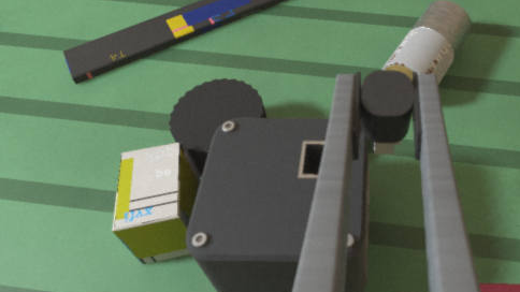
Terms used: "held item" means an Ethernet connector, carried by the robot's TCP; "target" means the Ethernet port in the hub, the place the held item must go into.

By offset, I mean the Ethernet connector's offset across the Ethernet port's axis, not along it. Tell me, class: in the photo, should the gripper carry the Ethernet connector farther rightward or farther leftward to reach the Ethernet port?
It should carry it farther leftward.

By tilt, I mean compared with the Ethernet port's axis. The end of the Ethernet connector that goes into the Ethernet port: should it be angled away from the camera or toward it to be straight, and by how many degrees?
Toward the camera, 15°

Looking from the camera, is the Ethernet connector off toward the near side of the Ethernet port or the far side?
Far side
